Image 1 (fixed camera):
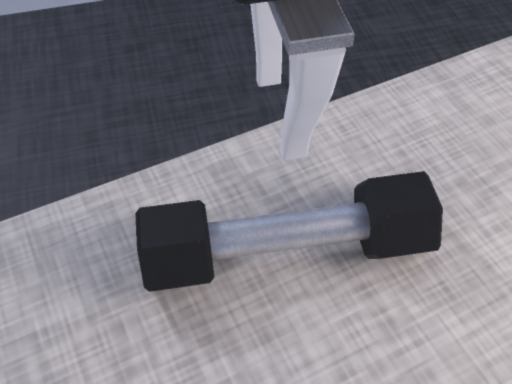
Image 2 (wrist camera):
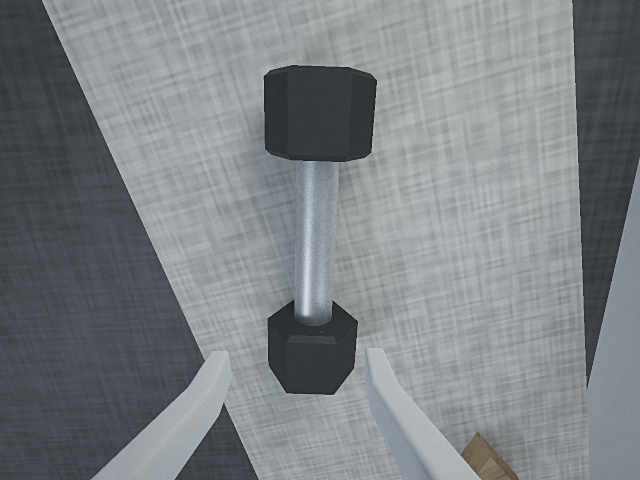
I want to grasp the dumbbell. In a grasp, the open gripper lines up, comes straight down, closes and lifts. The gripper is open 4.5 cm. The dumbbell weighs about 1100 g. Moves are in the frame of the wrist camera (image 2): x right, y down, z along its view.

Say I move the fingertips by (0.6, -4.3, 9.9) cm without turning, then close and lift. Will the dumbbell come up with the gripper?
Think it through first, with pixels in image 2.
Open fingertips: (280, 238) and (354, 236)
Their height above the table: 1.9 cm
Way in: clear.
The fingers overlap it by 1.8 cm from their tips.
Width at the pads: 2.4 cm
Once gripped, the pads press on it head-on.
Weight: about 1100 g
Center of mass: (315, 242), 0.1 cm horizontally from the middle of where it's gripped
The pads can hold that.
Answer: Yes.

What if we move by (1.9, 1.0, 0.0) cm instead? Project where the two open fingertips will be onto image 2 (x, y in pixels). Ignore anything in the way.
(288, 395) and (422, 393)

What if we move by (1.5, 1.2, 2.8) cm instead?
(282, 371) and (391, 369)

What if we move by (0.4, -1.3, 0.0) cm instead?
(242, 328) and (376, 326)

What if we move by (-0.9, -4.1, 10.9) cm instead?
(259, 241) and (329, 240)

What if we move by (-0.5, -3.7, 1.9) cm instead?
(229, 252) and (345, 250)

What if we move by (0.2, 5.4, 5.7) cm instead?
(263, 433) and (354, 432)

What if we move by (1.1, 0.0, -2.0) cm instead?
(251, 390) and (412, 387)

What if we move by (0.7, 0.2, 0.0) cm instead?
(251, 372) and (385, 369)
